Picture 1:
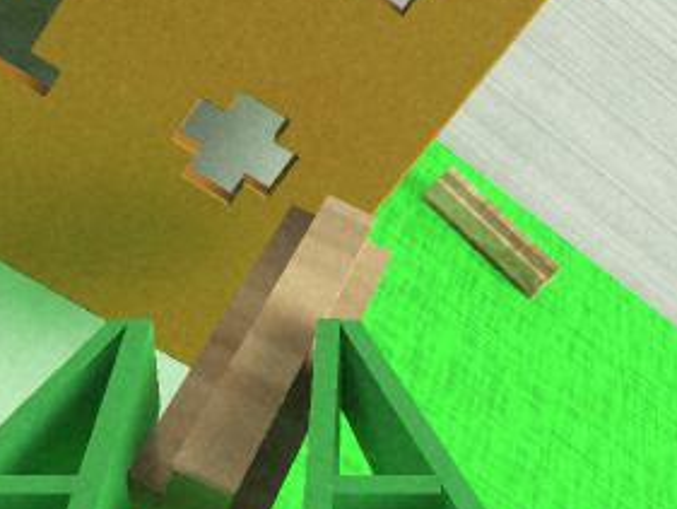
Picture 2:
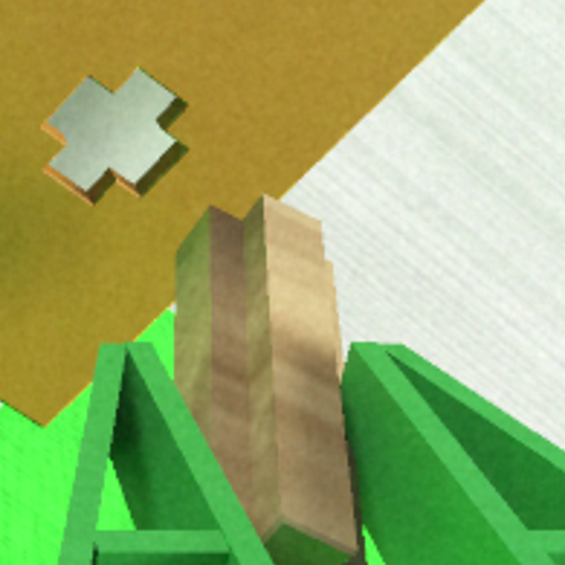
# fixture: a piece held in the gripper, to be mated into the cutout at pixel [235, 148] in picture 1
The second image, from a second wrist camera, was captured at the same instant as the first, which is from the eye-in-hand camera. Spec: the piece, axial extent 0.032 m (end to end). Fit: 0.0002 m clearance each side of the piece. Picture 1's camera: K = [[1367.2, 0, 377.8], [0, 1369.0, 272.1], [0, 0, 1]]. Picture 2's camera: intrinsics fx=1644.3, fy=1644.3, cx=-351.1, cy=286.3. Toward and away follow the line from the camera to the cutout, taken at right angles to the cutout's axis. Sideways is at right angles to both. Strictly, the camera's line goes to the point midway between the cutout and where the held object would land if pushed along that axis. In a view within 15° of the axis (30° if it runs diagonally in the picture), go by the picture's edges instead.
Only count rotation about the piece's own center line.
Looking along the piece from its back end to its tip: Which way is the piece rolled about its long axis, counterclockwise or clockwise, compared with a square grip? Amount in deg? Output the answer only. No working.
21° clockwise
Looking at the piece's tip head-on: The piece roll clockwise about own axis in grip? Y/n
no
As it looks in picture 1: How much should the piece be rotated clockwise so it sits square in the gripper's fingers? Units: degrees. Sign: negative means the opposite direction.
-21
